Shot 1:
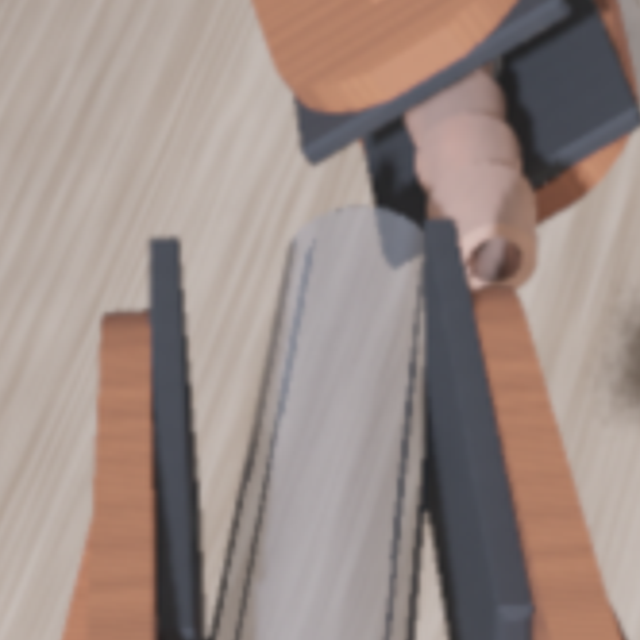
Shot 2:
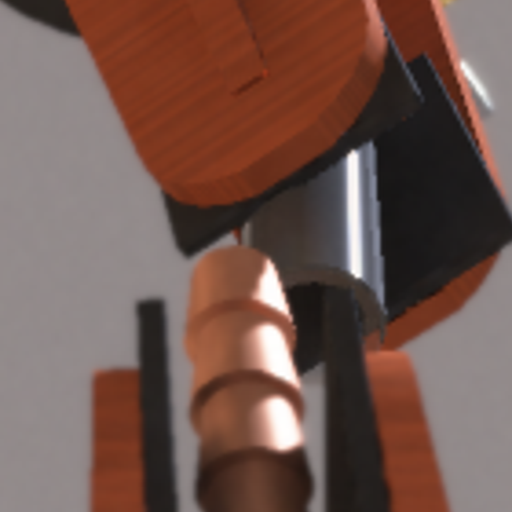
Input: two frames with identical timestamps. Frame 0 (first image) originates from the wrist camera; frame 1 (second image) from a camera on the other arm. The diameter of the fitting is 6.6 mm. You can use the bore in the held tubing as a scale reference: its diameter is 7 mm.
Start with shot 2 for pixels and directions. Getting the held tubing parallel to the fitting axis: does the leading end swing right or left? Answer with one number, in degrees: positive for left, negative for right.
-5
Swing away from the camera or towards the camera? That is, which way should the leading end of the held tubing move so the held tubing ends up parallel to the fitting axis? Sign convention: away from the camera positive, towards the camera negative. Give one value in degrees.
9
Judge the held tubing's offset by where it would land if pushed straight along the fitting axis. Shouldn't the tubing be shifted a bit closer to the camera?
Yes
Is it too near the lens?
No
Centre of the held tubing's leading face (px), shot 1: (364, 271)
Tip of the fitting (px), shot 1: (495, 260)
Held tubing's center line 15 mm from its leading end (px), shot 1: (340, 439)
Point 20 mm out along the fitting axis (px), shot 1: (555, 487)
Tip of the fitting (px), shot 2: (233, 277)
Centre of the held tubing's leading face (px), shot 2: (312, 328)
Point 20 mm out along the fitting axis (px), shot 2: (214, 87)
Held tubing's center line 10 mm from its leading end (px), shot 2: (311, 246)
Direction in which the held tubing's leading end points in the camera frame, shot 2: [-0.06, 0.45, -0.89]
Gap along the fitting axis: 1.7 mm
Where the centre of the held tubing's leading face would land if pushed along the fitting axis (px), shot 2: (315, 347)
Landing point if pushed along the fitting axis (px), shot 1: (361, 254)
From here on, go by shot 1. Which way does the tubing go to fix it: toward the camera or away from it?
Away from the camera, 2.4 mm.
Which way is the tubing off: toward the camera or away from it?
Toward the camera, 2.4 mm.
